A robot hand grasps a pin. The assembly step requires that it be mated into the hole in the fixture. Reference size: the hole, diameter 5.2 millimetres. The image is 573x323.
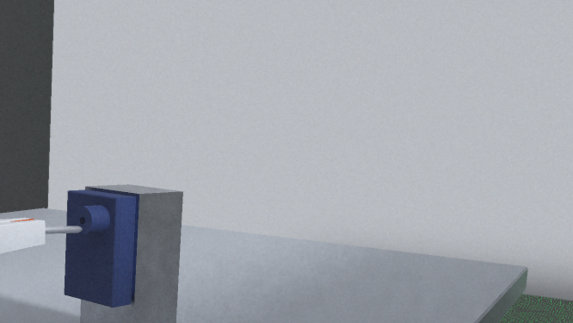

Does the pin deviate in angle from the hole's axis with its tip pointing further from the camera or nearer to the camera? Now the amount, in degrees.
1° further
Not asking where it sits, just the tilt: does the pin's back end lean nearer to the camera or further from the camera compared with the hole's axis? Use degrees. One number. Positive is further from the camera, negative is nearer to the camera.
-1
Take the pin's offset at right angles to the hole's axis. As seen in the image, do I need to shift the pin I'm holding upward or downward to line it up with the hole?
upward
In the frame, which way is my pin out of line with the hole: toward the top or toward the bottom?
bottom
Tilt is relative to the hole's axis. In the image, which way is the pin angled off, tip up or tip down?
Tip down
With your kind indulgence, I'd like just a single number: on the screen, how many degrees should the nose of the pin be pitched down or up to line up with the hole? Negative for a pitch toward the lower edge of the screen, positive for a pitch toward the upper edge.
+3°
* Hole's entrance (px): (82, 220)
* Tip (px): (80, 229)
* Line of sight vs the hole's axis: 47°
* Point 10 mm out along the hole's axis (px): (71, 221)
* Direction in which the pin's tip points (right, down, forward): [0.66, -0.03, 0.75]
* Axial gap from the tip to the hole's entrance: 1.2 mm
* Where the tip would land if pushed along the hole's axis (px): (81, 229)
